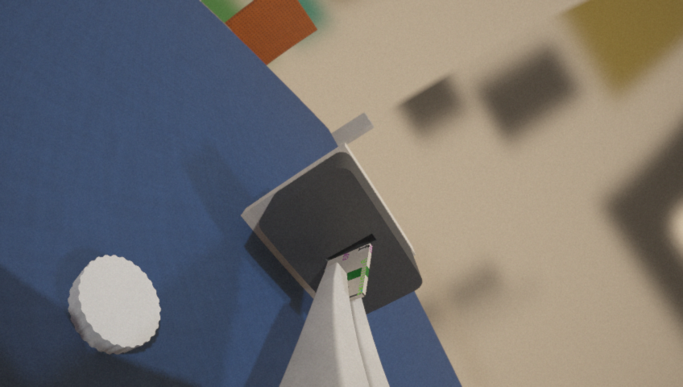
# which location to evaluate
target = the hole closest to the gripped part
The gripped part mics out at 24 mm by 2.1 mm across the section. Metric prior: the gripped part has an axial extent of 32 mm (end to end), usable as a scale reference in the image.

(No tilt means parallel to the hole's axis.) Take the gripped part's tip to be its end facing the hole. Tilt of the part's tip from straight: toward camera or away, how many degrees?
Toward, 5°
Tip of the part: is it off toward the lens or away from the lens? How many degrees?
Toward the lens, 5°
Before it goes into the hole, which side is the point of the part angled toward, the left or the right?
It's angled toward the right.
